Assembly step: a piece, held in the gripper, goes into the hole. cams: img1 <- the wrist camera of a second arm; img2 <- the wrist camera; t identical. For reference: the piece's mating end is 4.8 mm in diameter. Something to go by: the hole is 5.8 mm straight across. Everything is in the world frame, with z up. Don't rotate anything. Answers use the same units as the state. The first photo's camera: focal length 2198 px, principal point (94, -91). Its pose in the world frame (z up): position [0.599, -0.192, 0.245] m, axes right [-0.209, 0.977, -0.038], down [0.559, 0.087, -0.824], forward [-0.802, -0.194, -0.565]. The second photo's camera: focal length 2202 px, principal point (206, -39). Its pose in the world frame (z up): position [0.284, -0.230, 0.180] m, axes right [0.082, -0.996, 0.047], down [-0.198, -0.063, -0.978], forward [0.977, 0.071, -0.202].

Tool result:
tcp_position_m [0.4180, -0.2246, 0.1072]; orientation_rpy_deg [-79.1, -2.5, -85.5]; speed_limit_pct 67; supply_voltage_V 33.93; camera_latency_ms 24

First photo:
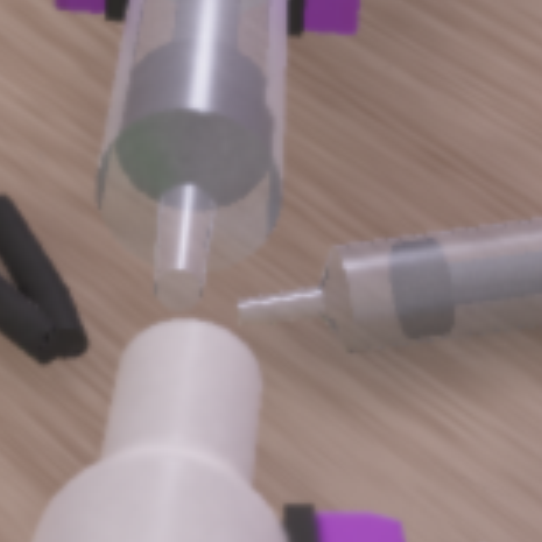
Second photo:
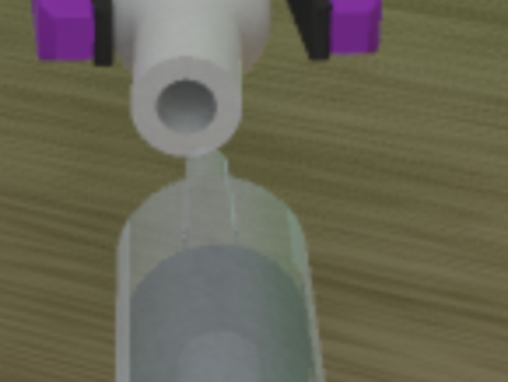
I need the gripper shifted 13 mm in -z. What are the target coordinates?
[0.4180, -0.2246, 0.0942]

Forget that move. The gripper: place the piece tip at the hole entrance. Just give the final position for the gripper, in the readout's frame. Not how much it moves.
[0.4293, -0.2217, 0.1094]
